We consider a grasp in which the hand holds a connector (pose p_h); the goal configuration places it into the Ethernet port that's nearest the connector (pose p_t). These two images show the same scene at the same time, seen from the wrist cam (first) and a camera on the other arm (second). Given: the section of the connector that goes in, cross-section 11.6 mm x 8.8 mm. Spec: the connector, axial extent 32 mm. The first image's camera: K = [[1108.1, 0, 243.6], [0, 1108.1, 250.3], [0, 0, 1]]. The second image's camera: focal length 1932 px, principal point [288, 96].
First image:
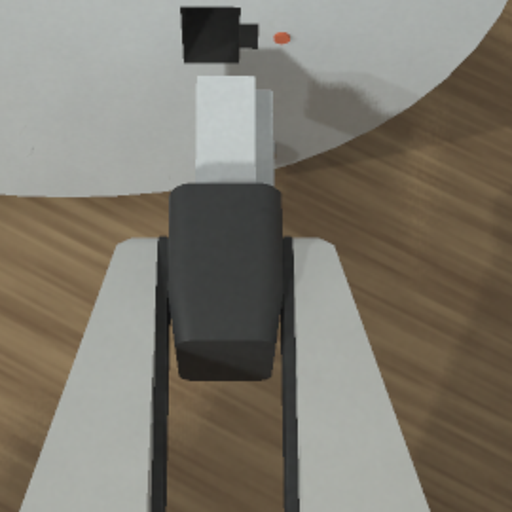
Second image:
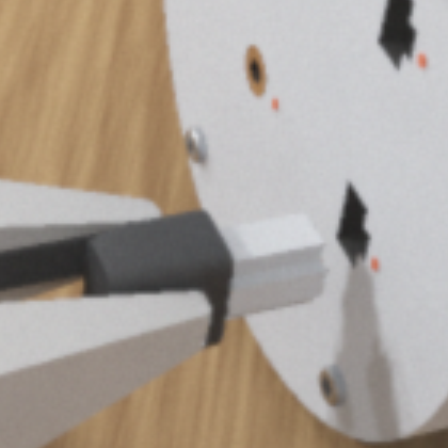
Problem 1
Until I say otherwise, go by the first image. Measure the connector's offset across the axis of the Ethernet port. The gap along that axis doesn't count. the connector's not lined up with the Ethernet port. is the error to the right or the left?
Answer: to the right
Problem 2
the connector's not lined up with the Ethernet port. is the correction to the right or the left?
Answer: to the left
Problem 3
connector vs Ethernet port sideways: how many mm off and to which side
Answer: 1.8 mm, right
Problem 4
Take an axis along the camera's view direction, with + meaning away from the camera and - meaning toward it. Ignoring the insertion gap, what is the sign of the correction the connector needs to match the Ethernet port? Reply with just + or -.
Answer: -
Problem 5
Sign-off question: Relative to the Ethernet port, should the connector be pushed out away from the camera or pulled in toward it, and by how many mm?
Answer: In toward the camera, 3.2 mm
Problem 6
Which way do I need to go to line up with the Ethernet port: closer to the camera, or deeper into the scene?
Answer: Closer to the camera.
